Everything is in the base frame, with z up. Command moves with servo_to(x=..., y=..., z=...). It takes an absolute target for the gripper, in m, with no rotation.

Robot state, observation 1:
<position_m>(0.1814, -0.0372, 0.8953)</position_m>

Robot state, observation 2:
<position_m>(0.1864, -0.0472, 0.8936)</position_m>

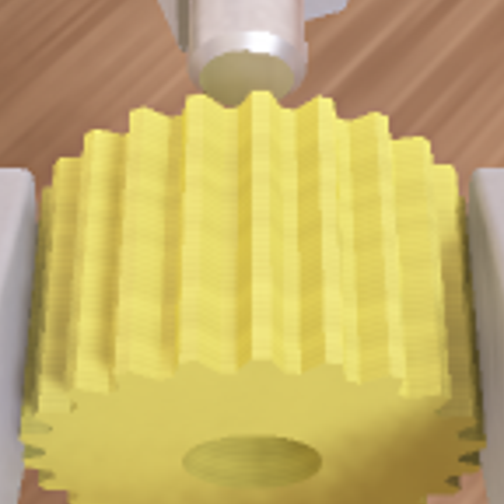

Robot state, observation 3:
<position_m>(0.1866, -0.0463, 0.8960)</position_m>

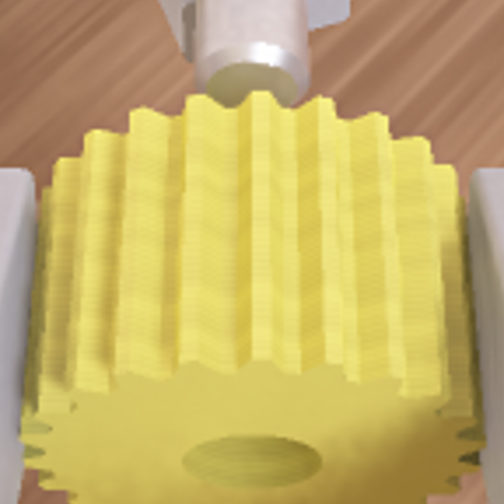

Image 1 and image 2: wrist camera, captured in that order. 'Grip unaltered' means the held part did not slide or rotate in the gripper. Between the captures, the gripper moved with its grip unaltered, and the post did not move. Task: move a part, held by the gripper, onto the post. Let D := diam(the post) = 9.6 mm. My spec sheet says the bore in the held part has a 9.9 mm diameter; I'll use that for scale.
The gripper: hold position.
servo_to(x=0.1866, y=-0.0463, z=0.8960)
